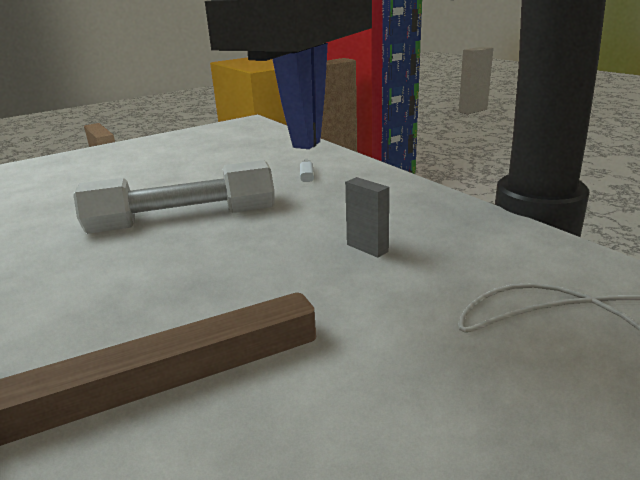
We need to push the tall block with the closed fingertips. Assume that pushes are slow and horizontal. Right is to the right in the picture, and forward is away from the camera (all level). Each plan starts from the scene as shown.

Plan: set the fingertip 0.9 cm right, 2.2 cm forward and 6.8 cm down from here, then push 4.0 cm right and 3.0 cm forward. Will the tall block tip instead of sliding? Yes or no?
Yes

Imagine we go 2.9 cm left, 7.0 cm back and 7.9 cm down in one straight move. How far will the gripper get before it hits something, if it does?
All the way

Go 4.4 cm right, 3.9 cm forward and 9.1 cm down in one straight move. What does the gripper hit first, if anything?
The tall block
